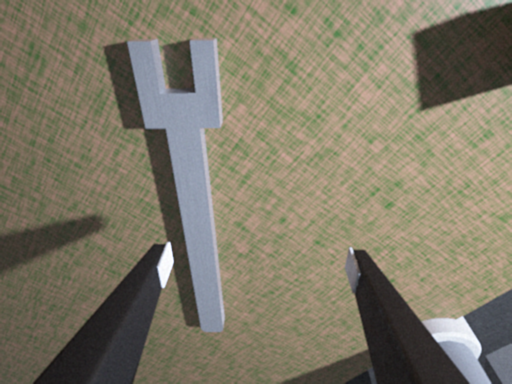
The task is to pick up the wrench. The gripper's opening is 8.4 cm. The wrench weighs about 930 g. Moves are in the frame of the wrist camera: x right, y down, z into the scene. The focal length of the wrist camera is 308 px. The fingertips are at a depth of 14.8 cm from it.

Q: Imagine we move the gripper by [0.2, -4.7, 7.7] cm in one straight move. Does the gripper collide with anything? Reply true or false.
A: false

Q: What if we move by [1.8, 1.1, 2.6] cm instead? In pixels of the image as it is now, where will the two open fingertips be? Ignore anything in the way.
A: [215, 262] and [364, 266]

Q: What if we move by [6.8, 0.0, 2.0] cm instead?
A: [306, 245] and [461, 249]

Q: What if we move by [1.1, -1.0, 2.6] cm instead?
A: [204, 226] and [352, 230]
